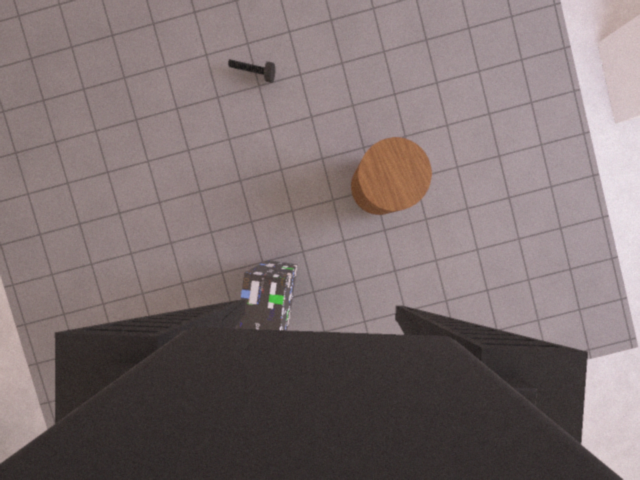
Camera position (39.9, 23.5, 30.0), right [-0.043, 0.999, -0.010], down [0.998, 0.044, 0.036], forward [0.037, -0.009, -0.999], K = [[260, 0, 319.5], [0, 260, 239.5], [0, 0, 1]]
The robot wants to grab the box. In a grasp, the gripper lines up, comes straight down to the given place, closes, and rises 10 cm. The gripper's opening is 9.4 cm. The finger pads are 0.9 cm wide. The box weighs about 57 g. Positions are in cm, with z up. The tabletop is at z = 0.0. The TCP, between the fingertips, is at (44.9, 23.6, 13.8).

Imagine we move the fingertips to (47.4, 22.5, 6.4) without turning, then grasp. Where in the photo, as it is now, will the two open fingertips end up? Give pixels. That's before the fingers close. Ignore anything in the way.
(257, 310) and (359, 314)

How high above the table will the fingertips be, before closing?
6.4 cm

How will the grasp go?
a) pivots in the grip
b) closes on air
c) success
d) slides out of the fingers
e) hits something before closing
e

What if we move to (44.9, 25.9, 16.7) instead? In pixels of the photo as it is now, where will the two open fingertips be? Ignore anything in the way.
(273, 325) and (455, 332)

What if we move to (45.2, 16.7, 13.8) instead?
(135, 307) and (284, 312)

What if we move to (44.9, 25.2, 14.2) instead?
(270, 310) and (424, 315)

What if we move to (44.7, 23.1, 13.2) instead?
(241, 301) and (386, 306)
